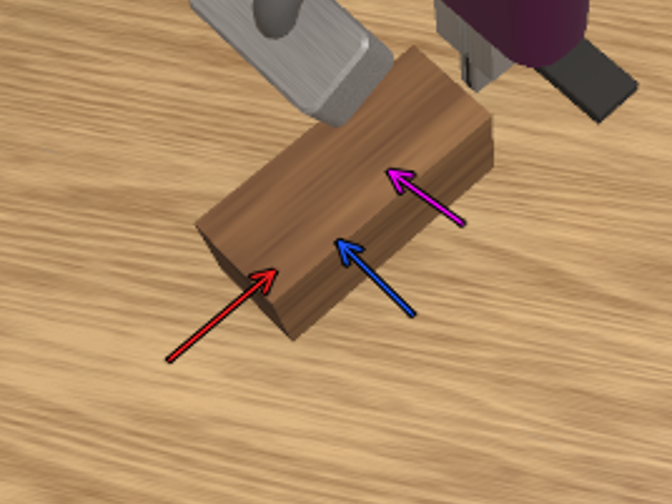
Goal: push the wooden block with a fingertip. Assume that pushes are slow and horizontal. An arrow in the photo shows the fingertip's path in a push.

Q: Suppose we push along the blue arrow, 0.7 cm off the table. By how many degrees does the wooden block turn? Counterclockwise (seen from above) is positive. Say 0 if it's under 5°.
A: -8
